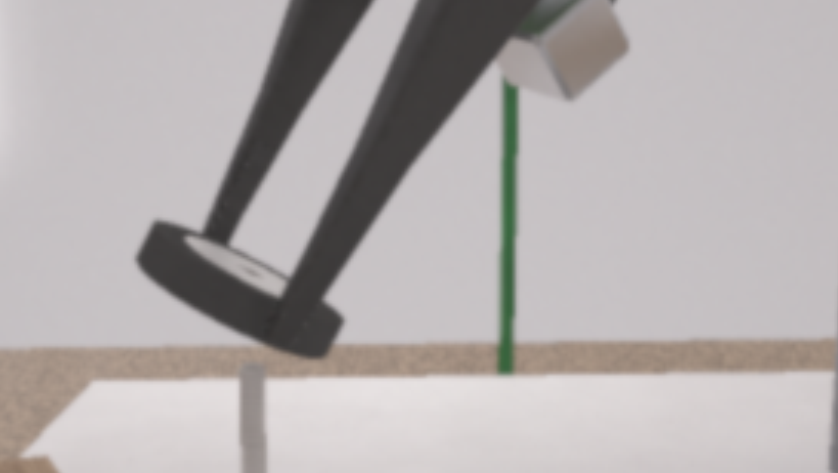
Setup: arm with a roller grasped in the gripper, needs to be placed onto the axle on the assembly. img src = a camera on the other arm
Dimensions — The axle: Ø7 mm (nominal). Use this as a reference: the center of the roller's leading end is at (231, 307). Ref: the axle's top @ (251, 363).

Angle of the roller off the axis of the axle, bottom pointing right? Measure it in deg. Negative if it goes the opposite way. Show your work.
Bottom at (231, 307)
10 mm back along its center line: (249, 273)
If it were straight, that would be at (230, 269)
The difference has a component of 18.5 px right
At about 3.9 px/mm, that's 18.5 / 3.9 = 4.7 mm
Its rear end leans asin(4.7 / 10) = 28° that way, so its bottom points left
So: -28
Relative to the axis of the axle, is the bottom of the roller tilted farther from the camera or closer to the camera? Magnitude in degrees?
Farther, 3°
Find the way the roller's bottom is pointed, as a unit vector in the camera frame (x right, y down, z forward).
[-0.47, 0.87, 0.15]
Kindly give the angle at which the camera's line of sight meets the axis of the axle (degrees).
79°
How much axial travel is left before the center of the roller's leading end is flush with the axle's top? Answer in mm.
14.9 mm
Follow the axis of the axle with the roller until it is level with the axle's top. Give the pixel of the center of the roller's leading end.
(233, 364)
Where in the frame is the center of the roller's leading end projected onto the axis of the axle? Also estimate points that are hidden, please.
(250, 307)
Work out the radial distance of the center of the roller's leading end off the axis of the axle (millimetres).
4.8 mm
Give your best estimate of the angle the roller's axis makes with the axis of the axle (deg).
29°
